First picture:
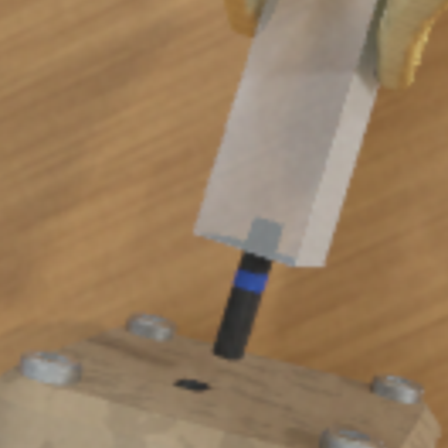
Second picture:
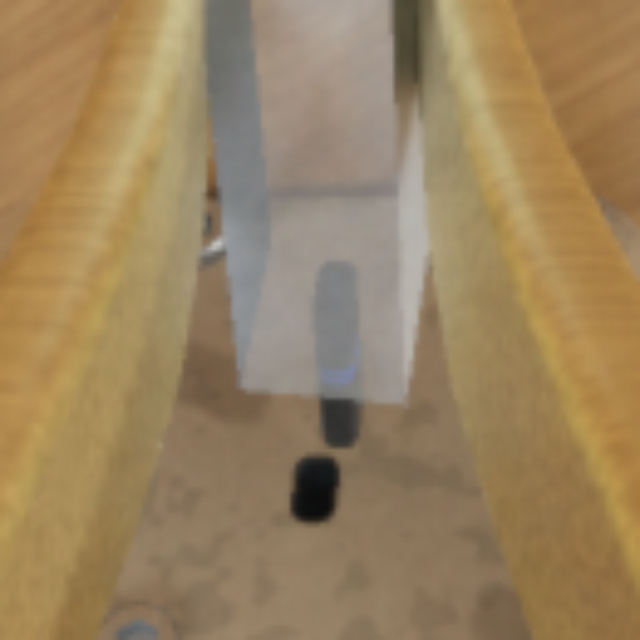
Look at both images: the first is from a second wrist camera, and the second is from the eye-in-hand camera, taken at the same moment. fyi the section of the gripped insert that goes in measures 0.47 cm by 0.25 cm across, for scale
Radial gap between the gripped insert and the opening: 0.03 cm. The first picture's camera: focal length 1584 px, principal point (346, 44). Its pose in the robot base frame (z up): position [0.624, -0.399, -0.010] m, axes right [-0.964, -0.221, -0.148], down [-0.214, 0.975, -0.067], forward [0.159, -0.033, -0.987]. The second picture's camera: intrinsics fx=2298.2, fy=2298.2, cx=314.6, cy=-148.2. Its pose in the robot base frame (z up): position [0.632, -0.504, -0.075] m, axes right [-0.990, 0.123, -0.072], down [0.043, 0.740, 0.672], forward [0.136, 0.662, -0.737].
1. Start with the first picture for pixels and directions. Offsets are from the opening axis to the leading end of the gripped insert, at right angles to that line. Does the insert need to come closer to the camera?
Yes.
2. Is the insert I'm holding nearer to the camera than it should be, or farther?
It's farther than it should be.
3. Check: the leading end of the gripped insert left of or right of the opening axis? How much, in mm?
2.6 mm right
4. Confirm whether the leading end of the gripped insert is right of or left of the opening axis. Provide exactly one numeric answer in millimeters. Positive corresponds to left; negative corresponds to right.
-2.6
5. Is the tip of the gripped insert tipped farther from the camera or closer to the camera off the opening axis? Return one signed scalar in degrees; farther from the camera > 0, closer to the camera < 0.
-2
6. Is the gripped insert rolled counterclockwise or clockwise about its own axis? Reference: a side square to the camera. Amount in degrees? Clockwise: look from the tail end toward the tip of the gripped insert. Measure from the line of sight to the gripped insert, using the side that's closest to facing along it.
Can't tell exactly from this view: probably between 34° clockwise and 0°. I'd look again from closer, or from another side.
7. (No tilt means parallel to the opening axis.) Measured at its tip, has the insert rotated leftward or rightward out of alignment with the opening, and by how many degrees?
Leftward, 5°
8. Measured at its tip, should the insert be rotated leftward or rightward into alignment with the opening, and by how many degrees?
Rightward, 5°
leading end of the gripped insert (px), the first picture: (226, 356)
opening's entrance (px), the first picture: (192, 385)
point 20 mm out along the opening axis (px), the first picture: (238, 179)
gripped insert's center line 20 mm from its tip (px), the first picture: (288, 159)
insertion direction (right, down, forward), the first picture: [-0.22, 0.98, -0.03]
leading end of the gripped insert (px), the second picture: (342, 421)
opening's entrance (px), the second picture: (315, 488)
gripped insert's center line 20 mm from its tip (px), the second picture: (330, 221)
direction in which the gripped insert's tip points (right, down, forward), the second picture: [0.05, 0.77, 0.63]
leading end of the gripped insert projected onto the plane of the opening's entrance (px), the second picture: (348, 445)
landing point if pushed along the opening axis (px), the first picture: (220, 385)
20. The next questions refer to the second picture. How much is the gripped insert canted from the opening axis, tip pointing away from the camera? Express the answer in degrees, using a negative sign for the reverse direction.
-2
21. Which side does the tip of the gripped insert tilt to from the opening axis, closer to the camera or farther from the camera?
closer
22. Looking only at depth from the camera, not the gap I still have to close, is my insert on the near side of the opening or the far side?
It's on the far side.
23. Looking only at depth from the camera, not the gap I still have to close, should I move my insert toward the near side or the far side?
Toward the near side.
